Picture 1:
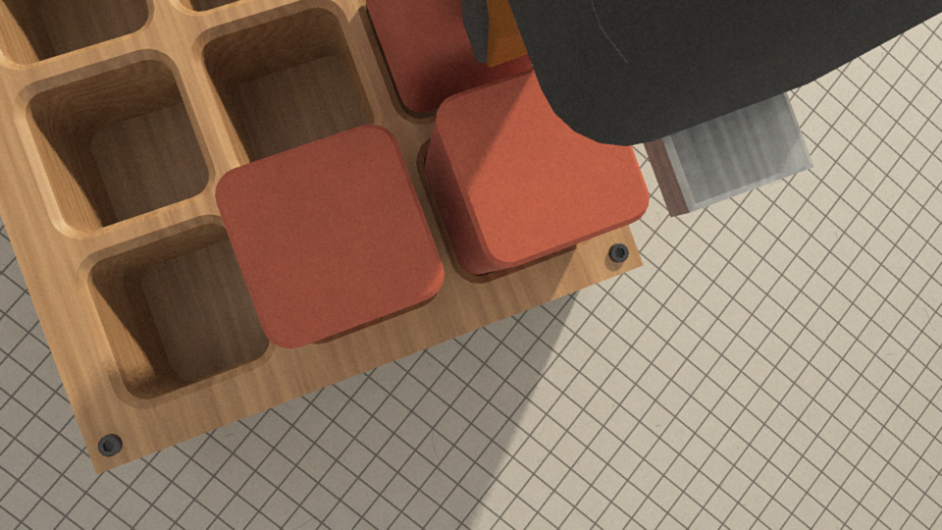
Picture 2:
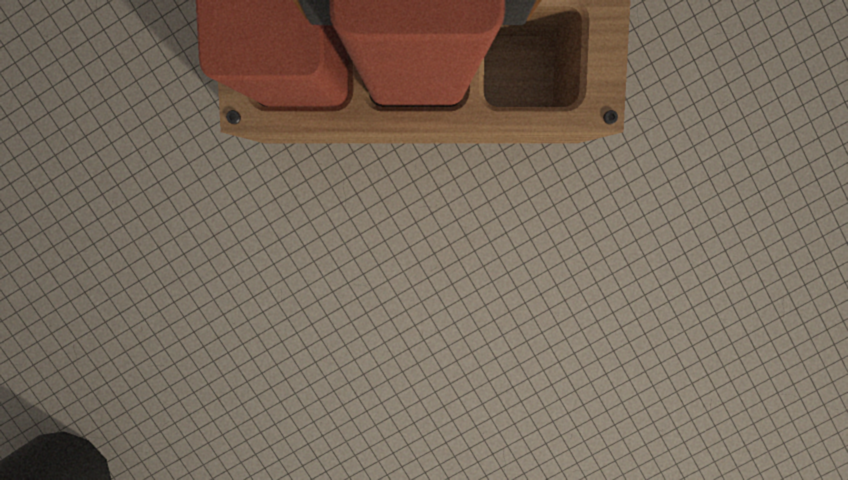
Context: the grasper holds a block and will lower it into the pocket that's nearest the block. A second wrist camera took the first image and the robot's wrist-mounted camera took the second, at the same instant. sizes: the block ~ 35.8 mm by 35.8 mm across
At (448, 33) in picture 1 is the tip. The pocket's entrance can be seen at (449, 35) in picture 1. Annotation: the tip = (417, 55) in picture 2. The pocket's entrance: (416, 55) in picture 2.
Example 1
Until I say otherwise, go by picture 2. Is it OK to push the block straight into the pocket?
Yes. It's lined up and straight, so guide it straight in.
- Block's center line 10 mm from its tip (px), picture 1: (451, 18)
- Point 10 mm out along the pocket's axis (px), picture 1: (452, 20)
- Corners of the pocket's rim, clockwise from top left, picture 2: (366, 4), (465, 4), (464, 106), (367, 106)
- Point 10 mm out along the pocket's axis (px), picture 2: (416, 48)
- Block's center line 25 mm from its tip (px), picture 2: (417, 35)
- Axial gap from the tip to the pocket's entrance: 0 mm
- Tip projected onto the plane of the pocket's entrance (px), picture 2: (417, 55)
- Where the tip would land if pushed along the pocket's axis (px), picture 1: (448, 33)
